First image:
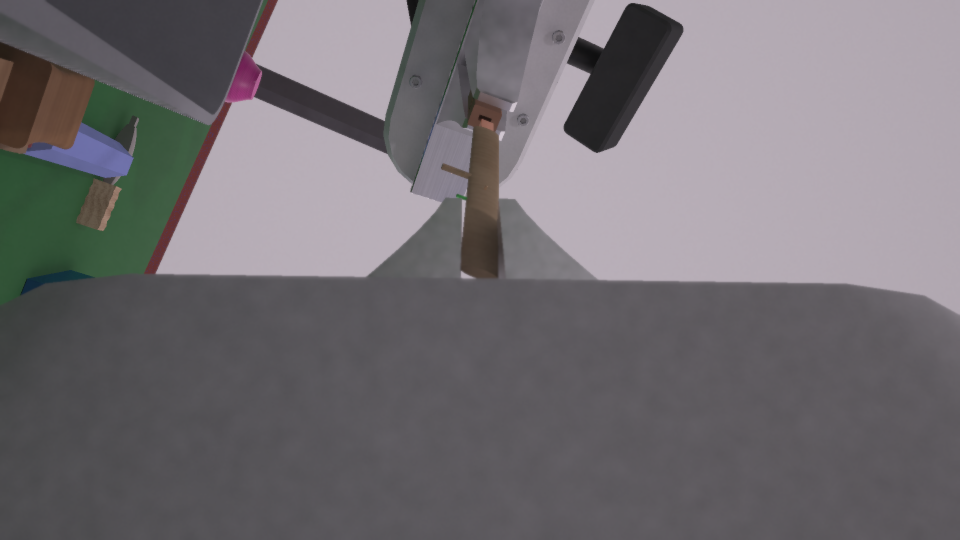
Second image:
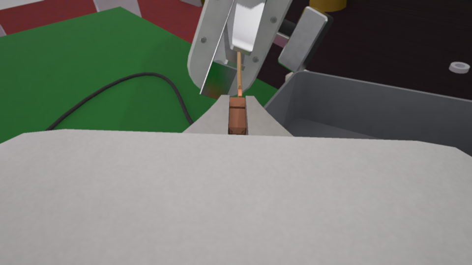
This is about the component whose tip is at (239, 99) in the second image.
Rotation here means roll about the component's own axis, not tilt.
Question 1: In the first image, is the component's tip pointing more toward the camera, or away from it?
away

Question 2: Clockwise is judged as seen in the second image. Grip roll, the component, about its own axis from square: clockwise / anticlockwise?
anticlockwise

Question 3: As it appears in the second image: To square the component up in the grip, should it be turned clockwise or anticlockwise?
clockwise

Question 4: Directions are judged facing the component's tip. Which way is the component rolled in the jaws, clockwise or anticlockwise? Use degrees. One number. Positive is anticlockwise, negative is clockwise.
20
